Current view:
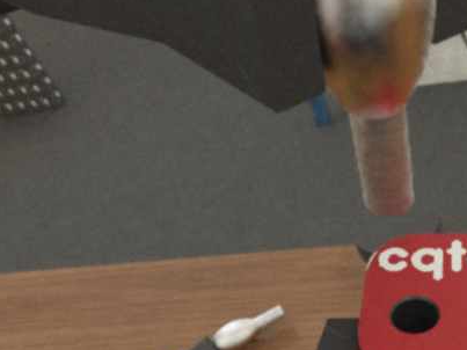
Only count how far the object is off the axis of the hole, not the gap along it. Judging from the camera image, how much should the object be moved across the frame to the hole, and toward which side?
2.1 mm toward the right
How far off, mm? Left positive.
2.1 mm
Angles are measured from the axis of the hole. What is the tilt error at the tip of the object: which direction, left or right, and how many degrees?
Right, 1.8°
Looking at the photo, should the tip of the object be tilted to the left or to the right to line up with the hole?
To the left.
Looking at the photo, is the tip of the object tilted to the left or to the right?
To the right.
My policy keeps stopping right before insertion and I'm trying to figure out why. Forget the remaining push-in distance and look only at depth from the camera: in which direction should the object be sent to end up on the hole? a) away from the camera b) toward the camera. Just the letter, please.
b
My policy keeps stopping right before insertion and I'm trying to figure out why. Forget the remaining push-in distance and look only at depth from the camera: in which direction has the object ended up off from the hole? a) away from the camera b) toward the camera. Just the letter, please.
a
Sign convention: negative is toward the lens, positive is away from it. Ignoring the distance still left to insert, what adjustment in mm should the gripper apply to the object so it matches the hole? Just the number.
-3.9
